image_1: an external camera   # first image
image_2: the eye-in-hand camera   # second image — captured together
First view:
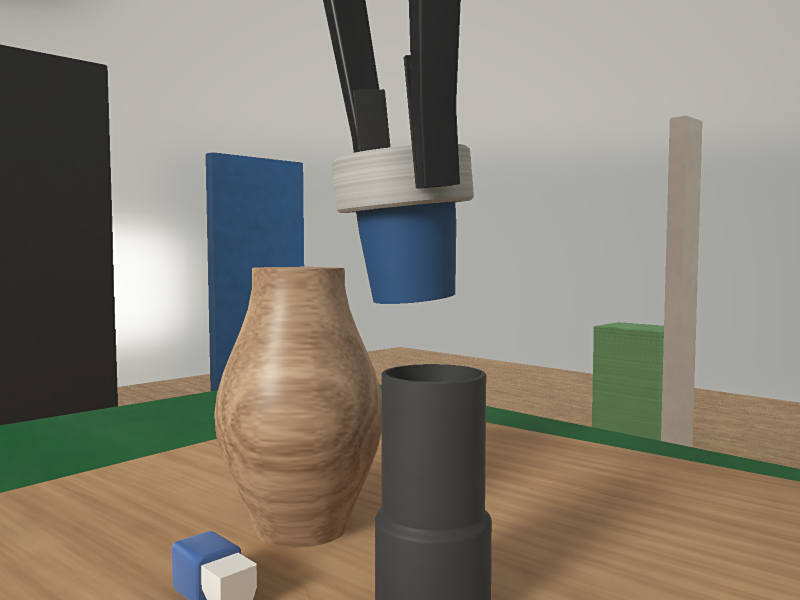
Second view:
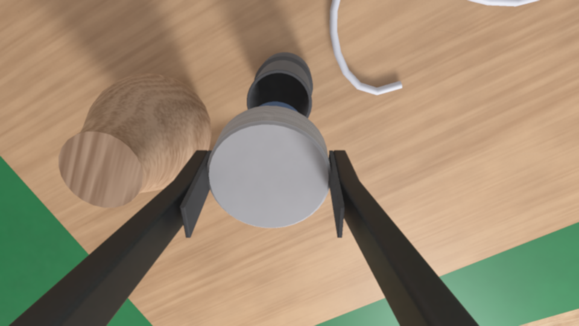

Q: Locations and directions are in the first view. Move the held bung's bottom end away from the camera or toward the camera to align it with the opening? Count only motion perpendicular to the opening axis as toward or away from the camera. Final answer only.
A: away
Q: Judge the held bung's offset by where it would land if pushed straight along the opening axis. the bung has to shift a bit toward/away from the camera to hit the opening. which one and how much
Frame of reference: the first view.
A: away, 2.4 mm
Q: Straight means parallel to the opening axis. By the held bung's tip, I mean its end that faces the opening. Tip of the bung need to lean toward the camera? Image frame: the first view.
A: Yes
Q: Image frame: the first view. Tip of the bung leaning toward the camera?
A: No
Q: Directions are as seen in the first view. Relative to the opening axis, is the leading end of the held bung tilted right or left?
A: right
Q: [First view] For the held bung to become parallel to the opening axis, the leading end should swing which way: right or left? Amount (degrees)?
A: left, 5 deg
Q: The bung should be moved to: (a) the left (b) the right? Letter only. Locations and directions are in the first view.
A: b
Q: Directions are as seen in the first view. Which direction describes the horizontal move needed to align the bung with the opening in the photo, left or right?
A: Right
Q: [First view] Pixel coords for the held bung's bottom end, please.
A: (414, 297)
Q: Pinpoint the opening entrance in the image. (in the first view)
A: (433, 372)
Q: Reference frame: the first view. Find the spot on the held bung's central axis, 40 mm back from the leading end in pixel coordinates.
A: (402, 173)
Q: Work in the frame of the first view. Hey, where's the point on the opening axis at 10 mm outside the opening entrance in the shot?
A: (433, 342)
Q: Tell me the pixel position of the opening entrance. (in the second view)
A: (279, 103)
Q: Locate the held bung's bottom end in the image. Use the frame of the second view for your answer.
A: (275, 129)
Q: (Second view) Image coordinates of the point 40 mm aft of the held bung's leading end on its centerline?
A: (270, 171)
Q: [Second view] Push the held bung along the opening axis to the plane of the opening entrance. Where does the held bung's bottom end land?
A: (278, 115)
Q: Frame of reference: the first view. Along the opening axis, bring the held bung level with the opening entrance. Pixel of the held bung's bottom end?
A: (414, 373)
